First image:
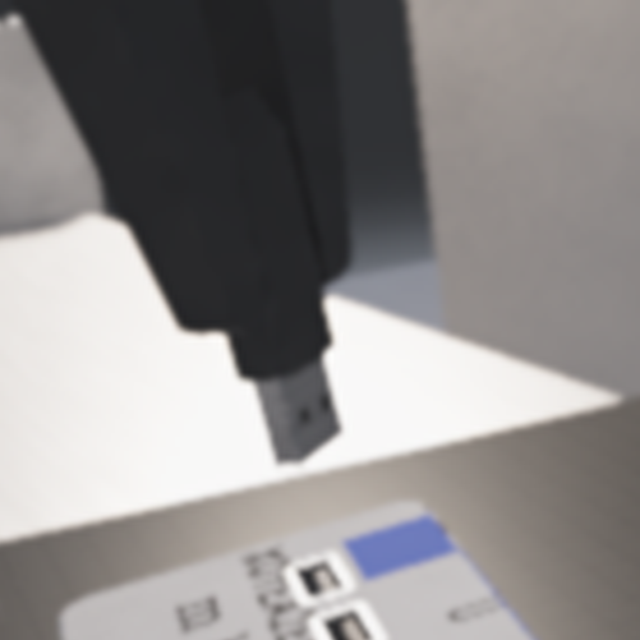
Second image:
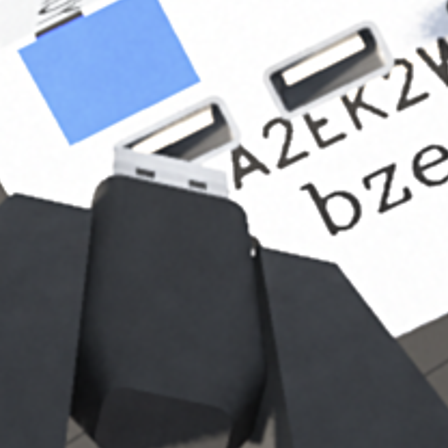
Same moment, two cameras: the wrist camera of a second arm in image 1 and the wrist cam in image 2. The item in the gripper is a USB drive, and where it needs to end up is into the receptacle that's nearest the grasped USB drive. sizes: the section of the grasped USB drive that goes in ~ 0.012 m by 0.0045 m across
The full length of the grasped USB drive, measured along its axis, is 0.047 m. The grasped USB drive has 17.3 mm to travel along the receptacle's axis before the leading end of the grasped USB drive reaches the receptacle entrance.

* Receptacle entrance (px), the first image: (318, 578)
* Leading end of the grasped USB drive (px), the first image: (311, 451)
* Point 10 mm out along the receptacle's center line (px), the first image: (300, 510)
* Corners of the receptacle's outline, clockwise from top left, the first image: (291, 568), (328, 557), (347, 588), (308, 601)
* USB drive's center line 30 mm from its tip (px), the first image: (252, 229)
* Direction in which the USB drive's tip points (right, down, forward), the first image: [0.20, 0.95, 0.26]
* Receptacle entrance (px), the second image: (176, 144)
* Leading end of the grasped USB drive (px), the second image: (166, 177)
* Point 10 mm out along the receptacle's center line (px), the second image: (179, 176)
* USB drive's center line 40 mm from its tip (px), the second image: (163, 379)
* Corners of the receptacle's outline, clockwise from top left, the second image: (116, 149), (216, 100), (236, 139), (137, 187)
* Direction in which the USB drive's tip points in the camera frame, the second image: [0.00, -0.25, 0.97]
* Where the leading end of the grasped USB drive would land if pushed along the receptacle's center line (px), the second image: (162, 120)
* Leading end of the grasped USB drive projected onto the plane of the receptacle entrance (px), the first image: (341, 570)

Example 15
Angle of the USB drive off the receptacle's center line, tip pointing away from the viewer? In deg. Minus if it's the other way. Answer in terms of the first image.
-2.1

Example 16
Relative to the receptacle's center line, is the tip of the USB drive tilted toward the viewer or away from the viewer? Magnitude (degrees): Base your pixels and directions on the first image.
Toward, 2.1°

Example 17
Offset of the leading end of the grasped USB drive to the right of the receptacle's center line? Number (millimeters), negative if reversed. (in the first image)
3.2

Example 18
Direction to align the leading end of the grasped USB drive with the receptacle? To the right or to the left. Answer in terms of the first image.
Left

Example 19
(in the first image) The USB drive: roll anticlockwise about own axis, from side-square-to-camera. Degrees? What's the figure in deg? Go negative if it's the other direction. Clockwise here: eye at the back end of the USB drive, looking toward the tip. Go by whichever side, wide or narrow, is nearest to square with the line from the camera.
-34.2

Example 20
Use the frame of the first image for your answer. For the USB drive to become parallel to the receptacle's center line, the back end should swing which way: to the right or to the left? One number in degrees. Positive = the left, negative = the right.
-0.2

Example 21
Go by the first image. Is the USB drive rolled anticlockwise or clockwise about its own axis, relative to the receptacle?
Clockwise

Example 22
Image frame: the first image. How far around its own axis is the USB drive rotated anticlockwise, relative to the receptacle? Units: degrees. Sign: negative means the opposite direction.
-40.1

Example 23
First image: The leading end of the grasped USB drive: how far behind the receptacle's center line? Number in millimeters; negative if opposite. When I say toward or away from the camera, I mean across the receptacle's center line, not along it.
0.5

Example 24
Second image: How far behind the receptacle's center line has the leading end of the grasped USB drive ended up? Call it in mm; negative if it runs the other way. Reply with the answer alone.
-2.9
